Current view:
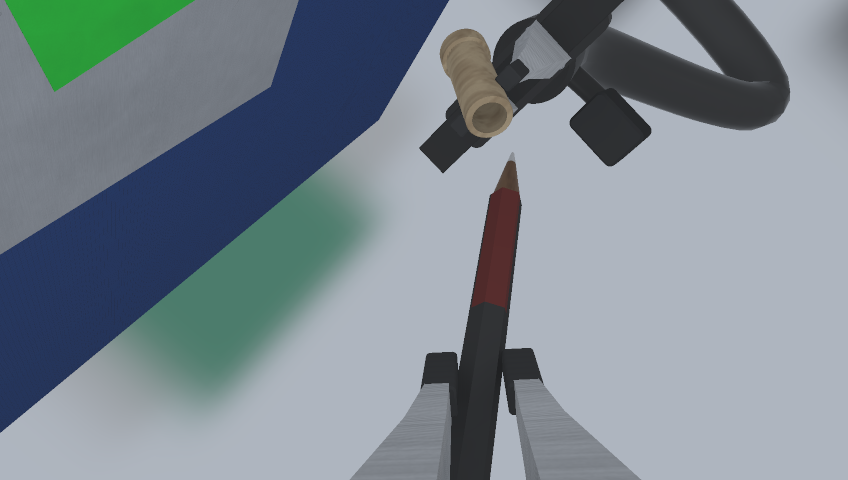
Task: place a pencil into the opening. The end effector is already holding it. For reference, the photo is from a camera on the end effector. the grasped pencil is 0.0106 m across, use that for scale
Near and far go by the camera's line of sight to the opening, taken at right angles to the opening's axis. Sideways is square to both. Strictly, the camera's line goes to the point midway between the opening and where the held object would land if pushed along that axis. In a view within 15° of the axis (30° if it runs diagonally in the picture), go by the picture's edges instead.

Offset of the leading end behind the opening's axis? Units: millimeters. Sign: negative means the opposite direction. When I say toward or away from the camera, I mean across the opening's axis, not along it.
+3.6
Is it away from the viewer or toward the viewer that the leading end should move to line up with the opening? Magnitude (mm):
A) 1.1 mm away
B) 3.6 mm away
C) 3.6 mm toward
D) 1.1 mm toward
C
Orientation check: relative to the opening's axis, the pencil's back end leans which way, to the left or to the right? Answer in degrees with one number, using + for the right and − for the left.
-18
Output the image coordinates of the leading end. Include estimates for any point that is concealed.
(512,153)
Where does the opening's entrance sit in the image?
(489,118)
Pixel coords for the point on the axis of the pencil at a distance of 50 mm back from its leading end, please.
(497,259)
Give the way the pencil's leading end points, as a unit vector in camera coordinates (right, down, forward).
[0.20, -0.70, 0.68]
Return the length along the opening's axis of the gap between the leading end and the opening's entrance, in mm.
19.4 mm
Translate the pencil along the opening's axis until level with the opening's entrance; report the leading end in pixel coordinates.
(499,122)
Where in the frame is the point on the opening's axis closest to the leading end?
(502,149)
